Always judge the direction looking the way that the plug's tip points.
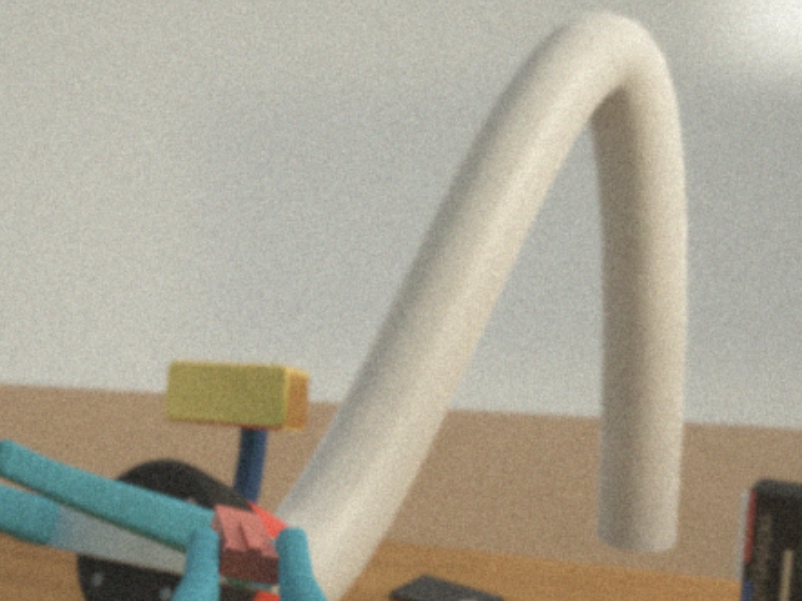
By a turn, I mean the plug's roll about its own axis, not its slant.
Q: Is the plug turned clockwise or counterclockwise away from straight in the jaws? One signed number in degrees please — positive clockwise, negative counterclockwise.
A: 16
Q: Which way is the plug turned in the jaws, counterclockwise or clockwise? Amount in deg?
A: clockwise, 16°
